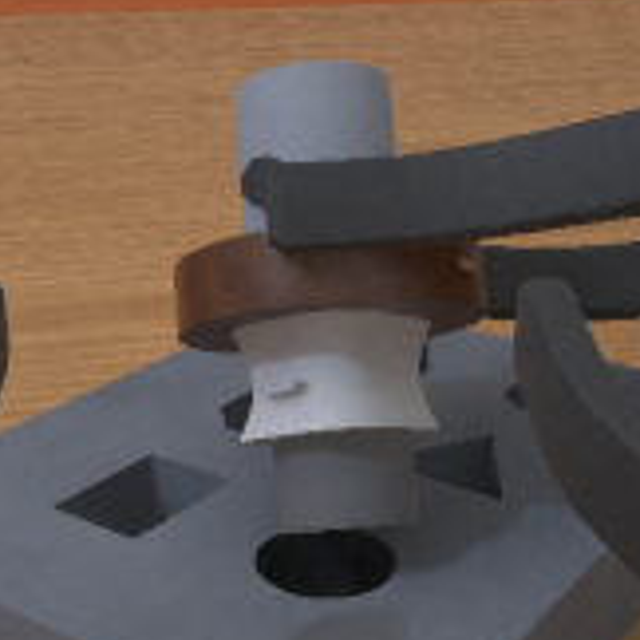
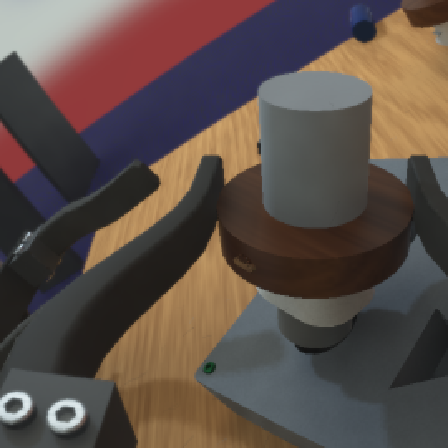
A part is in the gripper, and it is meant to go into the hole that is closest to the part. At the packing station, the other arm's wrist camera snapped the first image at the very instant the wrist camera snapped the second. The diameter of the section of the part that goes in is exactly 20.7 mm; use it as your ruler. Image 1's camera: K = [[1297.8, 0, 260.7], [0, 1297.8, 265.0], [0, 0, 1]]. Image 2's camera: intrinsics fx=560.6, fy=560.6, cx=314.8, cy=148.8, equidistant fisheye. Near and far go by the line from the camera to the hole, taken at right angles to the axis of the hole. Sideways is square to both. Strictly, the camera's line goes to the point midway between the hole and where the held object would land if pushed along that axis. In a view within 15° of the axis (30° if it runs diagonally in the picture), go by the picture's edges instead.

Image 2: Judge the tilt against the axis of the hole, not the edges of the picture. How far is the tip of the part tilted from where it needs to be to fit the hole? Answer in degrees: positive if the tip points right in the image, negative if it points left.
-28°
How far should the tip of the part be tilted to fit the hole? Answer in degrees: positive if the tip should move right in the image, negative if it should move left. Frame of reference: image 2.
+28°
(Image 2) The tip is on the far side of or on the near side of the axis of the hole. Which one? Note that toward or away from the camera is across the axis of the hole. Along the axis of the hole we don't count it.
Near side
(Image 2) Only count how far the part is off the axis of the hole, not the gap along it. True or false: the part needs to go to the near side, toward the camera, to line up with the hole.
False
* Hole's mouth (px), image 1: (325, 560)
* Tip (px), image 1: (349, 529)
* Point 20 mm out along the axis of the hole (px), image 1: (327, 436)
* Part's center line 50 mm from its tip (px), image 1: (320, 199)
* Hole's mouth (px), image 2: (324, 324)
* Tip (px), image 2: (315, 323)
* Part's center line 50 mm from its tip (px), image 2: (315, 163)
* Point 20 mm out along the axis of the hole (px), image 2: (287, 280)
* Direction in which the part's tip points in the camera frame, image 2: [0.00, 0.90, 0.44]
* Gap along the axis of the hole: 5.0 mm
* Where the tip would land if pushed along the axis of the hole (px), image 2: (324, 333)
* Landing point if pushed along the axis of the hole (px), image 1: (349, 559)
